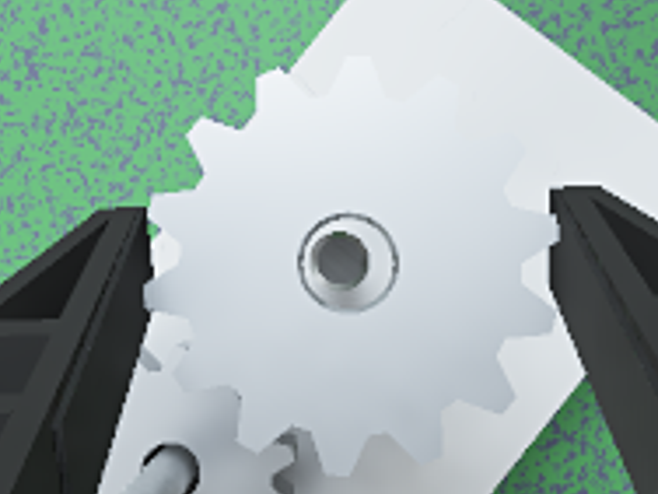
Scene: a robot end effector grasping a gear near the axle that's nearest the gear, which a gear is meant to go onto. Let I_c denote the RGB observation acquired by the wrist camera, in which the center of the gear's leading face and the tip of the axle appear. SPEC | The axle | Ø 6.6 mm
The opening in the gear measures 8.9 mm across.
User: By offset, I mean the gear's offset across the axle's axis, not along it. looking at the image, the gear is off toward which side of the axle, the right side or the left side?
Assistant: the right side
